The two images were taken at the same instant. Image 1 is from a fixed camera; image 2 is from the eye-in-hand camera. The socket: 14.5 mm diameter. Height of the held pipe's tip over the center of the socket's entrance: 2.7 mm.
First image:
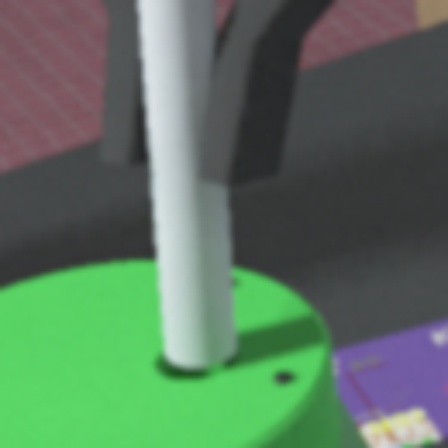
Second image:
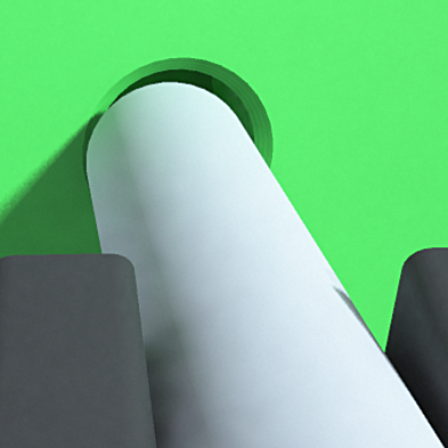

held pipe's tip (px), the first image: (201, 348)
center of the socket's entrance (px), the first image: (196, 359)
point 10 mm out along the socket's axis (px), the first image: (190, 315)
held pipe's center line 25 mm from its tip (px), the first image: (193, 239)
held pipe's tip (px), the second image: (167, 161)
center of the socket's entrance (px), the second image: (178, 151)
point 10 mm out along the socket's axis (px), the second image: (203, 187)
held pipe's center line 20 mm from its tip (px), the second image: (200, 245)
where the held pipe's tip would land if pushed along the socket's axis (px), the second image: (161, 152)
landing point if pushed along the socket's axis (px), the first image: (203, 360)
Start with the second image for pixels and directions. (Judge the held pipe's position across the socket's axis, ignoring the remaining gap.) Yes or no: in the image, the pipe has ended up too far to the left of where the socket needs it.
Yes
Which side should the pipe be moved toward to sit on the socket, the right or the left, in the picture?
right
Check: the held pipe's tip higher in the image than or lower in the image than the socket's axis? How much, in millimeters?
0.0 mm
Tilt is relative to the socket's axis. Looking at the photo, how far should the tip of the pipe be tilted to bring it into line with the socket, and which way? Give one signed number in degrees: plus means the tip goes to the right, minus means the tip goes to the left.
-4°
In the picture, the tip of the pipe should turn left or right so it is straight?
left
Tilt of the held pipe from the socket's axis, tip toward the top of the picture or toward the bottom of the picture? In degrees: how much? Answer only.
0°
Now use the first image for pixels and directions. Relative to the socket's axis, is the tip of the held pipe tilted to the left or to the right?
left
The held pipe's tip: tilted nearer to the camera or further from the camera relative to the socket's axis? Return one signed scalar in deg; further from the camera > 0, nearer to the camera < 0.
2
